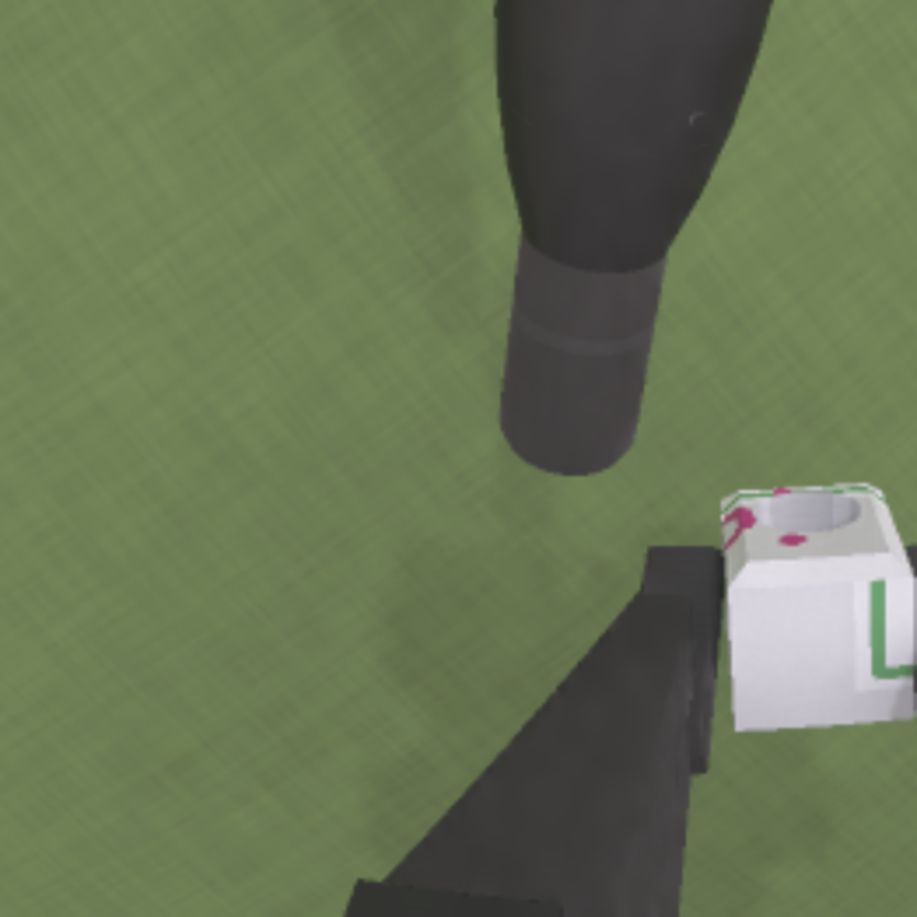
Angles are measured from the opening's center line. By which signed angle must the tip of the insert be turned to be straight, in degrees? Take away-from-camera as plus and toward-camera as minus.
-18°
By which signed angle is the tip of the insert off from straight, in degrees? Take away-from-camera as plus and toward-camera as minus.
+18°
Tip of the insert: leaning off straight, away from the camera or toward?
Away
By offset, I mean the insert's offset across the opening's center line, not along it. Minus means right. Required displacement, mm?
-23.8 mm
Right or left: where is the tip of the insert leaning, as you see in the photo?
left
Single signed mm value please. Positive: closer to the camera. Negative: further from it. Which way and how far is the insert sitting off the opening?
47.6
